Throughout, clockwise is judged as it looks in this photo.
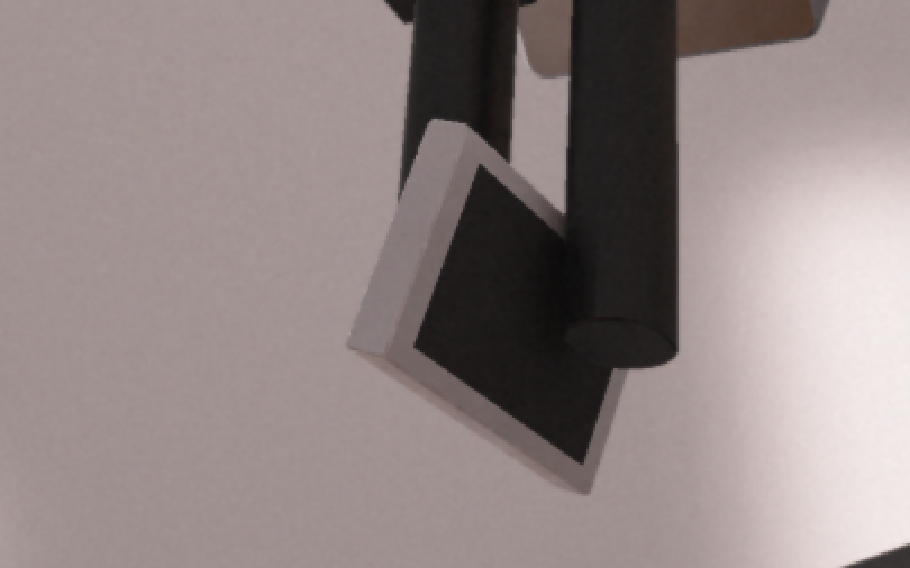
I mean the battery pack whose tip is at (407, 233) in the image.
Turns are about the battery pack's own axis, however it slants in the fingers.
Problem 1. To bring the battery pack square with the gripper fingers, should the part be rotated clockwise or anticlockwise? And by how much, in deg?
Anticlockwise, 18°

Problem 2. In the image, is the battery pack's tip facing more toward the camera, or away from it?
Toward
